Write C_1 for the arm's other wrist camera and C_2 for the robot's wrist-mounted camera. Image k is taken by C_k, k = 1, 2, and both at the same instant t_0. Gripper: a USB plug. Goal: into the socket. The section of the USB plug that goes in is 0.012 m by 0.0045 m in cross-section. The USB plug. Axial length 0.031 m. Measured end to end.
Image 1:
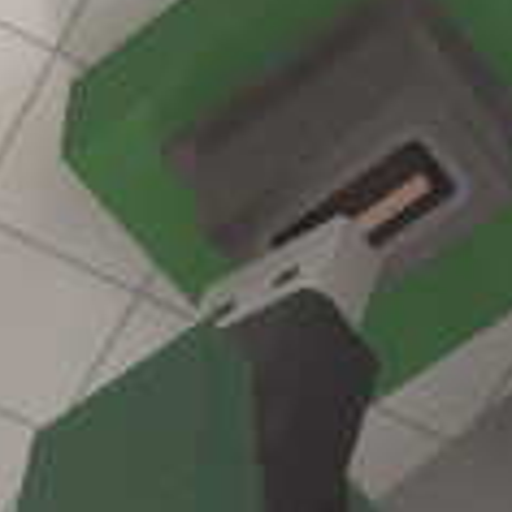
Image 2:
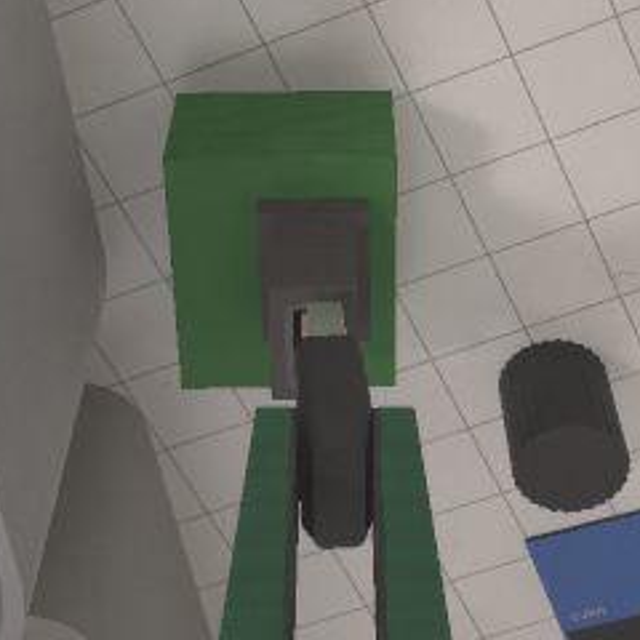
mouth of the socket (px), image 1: (362, 215)
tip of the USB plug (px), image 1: (293, 273)
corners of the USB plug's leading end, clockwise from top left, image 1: (206, 285), (345, 210), (384, 261), (245, 332)
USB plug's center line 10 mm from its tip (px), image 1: (260, 355)
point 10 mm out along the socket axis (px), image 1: (375, 278)
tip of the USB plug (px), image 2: (324, 346)
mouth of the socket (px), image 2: (313, 346)
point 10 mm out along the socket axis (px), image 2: (312, 406)
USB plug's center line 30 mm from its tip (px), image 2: (339, 491)
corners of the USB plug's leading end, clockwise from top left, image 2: (306, 302), (341, 301), (342, 390), (307, 391)
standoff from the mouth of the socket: 0.53 cm
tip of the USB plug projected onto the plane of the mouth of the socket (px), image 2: (324, 316)
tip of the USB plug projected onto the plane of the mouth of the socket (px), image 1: (289, 240)
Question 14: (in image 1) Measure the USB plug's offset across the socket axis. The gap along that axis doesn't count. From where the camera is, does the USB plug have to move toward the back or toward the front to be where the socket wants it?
front
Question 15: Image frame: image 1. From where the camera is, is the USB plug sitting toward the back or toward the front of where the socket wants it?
back
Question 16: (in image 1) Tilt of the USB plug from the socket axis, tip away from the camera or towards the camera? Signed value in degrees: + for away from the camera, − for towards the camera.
-5
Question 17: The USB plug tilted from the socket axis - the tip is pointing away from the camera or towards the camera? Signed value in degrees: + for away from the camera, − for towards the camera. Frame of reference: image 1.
-5
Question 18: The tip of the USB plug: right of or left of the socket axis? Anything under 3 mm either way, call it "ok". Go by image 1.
left
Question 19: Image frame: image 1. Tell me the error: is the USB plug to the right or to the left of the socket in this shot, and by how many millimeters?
To the left, 5.3 millimeters
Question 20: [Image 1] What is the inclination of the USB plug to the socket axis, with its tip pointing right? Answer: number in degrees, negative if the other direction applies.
+16
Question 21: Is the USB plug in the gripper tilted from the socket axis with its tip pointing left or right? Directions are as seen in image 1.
right
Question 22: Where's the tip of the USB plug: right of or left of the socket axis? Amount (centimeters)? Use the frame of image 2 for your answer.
right, 0.14 cm
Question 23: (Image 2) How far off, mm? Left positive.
-1.4 mm
